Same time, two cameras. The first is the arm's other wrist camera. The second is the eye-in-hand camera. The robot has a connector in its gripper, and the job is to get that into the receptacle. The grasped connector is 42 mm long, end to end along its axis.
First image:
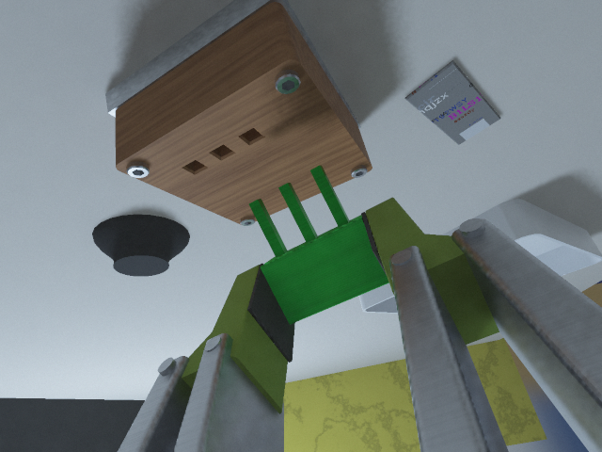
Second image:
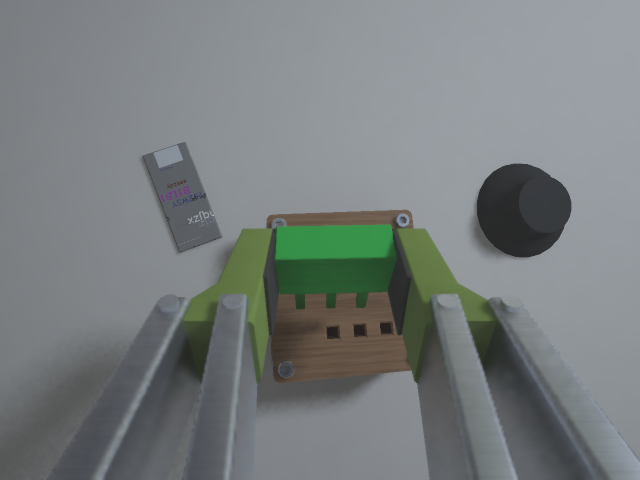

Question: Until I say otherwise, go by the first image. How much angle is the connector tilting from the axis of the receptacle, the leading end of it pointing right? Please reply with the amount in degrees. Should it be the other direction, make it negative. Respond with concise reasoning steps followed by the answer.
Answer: Leading end at [284, 185]
30 mm back along its center line: [325, 265]
If it were straight, that would be at [303, 270]
The difference has a component of 25.9 px right
At about 3.12 px/mm, that's 25.9 / 3.12 = 8.3 mm
Its back end leans asin(8.3 / 30) = 16° that way, so its leading end points left
Answer: -16

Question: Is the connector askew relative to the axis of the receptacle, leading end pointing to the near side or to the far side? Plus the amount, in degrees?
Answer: 22° to the near side

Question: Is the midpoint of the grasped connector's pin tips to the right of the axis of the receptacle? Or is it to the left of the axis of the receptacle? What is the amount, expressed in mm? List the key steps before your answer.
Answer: Leading end at [284, 185], receptacle at [222, 152]
Gap along the axis ≈ 14.2 mm
Pushed straight in, it lands at [276, 150]
Its miss has a component of 53.5 px right
Scale that way ≈ 2.94 px/mm
Offset = 53.5 / 2.94 = 18.2 mm
Answer: 18.2 mm right

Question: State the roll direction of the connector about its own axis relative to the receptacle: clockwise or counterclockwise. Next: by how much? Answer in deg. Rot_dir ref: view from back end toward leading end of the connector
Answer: 4° clockwise

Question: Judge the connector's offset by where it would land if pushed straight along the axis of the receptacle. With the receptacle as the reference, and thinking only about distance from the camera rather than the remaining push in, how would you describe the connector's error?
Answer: Further from the camera than the target

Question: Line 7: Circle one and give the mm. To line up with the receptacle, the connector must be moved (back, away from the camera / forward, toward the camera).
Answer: Forward, toward the camera, 3.8 mm

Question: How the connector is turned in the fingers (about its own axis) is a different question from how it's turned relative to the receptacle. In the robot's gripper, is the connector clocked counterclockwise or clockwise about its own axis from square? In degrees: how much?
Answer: 2° counterclockwise
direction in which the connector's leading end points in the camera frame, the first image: [-0.45, -0.89, -0.01]
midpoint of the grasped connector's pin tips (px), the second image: [330, 304]
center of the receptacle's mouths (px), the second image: [359, 330]
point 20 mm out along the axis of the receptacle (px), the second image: [371, 333]
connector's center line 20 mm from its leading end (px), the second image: [332, 278]
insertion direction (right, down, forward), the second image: [-0.12, 0.19, 0.97]
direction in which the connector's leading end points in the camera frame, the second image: [-0.01, 0.60, 0.80]
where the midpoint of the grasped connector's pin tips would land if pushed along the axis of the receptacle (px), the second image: [325, 305]

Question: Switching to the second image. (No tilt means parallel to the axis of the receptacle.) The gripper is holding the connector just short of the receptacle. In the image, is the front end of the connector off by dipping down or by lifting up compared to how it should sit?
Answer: down

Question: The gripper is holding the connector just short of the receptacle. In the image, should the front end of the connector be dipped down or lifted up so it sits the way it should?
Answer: up
